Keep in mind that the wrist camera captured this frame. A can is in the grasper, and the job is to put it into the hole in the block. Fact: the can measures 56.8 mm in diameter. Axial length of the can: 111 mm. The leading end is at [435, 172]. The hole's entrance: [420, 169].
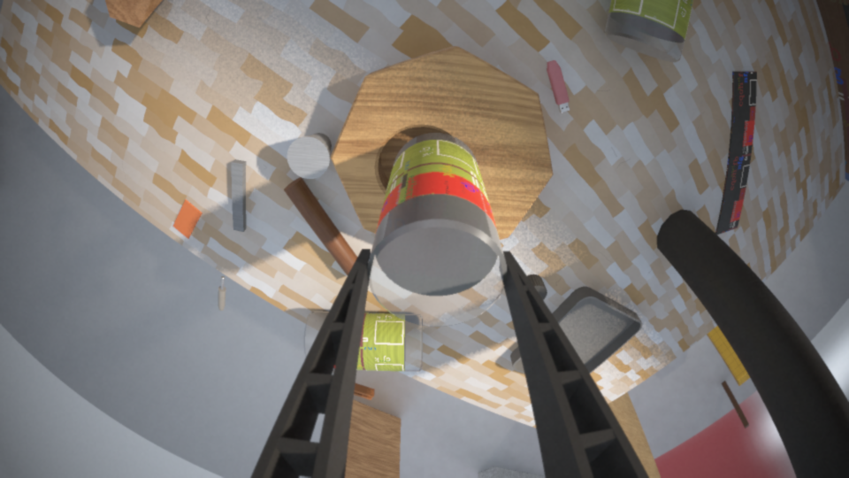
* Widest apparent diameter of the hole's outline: 86 px
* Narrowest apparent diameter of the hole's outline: 80 px
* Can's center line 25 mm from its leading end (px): [435, 188]
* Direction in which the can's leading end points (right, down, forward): [0.02, -0.58, 0.81]
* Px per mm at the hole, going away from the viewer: 1.4
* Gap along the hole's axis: 1.4 mm
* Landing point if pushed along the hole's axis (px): [435, 171]
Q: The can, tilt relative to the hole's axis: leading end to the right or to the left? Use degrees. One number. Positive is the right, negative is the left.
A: +2
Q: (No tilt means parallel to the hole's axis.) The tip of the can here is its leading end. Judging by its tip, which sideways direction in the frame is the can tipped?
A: Right
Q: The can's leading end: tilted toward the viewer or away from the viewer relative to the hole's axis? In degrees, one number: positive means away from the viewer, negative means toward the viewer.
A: -1
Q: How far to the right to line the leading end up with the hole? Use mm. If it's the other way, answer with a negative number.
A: -9.7
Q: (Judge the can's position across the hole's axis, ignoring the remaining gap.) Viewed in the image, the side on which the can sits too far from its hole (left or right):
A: Right
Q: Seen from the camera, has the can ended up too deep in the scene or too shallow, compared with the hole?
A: Too deep
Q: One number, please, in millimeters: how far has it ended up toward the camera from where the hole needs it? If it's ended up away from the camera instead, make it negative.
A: -2.4 mm
